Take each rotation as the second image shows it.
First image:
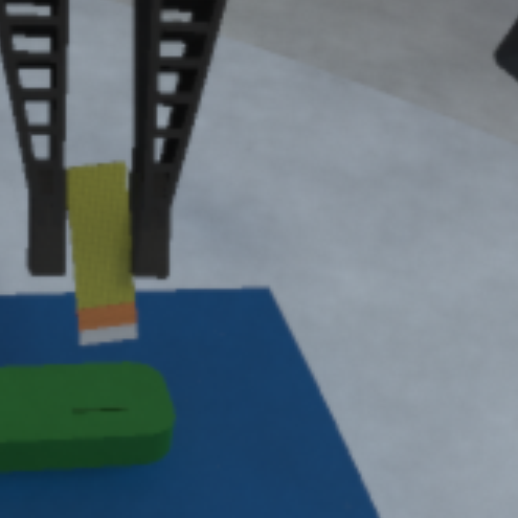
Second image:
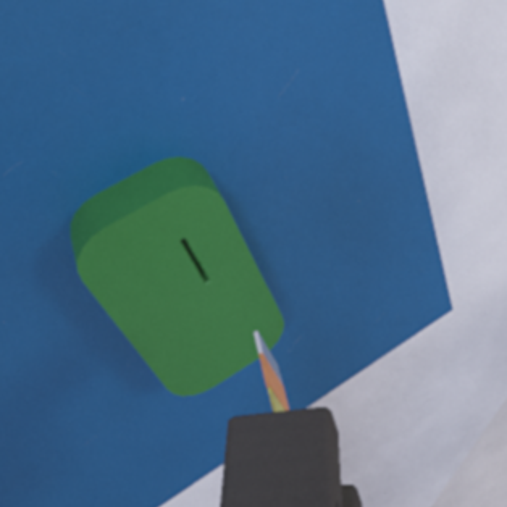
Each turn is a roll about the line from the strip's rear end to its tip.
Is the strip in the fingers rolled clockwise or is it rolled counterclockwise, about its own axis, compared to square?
Counterclockwise
